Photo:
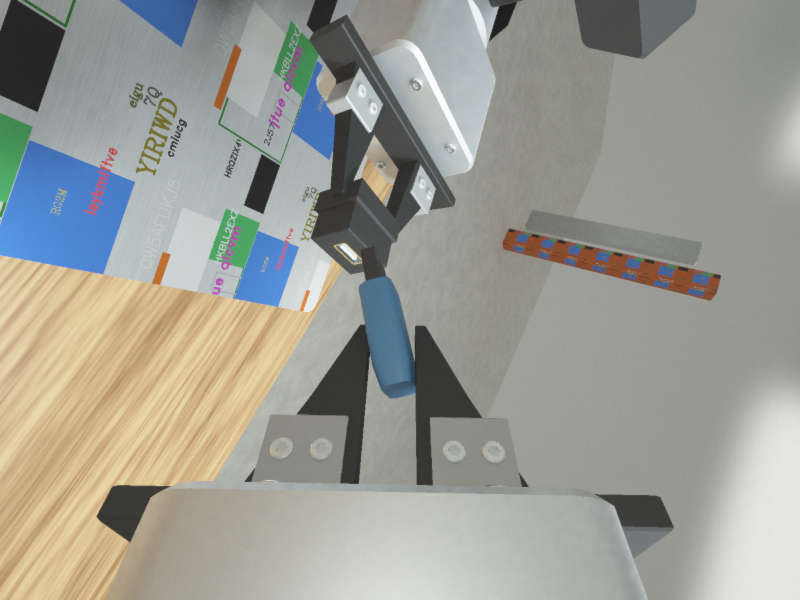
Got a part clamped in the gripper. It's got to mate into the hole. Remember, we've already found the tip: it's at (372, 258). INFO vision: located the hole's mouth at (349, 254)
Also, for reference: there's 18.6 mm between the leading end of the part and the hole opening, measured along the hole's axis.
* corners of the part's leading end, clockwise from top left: (359, 249), (373, 245), (384, 266), (370, 270)
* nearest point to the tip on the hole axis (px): (338, 295)
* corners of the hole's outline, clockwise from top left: (334, 246), (344, 243), (363, 261), (353, 263)
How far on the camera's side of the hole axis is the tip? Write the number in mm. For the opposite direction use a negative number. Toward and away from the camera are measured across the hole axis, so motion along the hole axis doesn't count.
+29.5
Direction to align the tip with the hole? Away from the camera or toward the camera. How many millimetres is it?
away, 29.5 mm
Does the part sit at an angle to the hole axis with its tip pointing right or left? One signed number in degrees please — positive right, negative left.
-20
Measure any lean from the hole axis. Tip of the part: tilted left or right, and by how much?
Left by 20°
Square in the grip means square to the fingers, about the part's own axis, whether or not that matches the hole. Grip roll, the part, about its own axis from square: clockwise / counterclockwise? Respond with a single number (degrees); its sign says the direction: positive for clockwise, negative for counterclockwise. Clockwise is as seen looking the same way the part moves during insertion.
-13
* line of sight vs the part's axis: 54°
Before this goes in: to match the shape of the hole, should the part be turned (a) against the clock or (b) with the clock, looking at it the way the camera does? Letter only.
a
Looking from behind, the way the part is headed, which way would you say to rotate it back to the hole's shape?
Counterclockwise.
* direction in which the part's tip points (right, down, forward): [-0.20, -0.85, 0.49]
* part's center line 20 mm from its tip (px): (384, 314)
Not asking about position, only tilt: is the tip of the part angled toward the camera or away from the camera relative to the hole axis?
away
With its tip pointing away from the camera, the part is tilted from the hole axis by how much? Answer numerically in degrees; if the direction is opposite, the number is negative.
+6
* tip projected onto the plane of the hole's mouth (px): (382, 212)
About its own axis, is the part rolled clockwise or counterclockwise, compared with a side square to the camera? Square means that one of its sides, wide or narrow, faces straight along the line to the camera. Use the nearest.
counterclockwise
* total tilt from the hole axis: 21°
